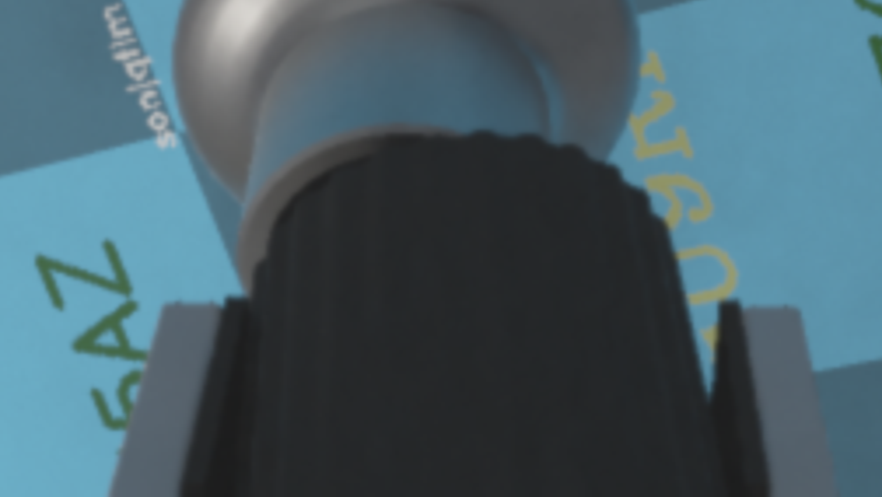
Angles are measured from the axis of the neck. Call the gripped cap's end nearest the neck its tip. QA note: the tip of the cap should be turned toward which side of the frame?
Right
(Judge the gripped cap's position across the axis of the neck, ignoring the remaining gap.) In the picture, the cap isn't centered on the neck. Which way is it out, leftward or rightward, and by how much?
Rightward, 4.8 mm
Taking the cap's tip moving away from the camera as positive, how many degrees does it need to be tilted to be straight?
3.1°
